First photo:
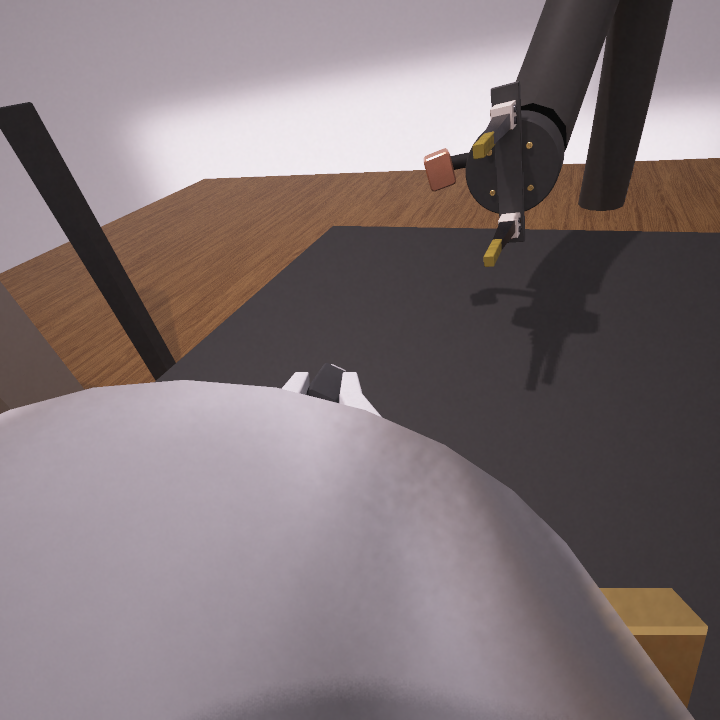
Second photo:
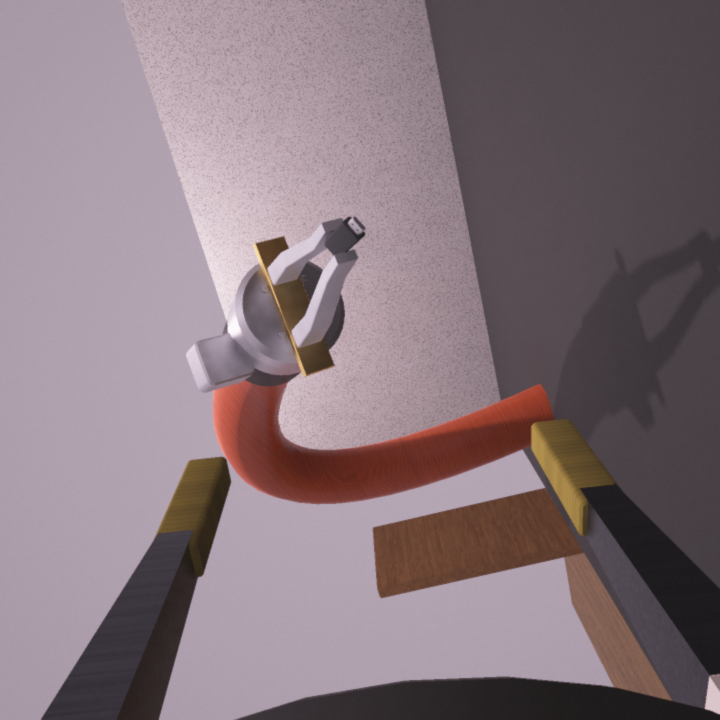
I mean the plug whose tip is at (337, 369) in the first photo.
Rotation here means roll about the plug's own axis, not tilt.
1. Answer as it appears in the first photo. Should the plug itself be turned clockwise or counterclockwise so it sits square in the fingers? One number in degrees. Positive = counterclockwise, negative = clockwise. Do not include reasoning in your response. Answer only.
+24
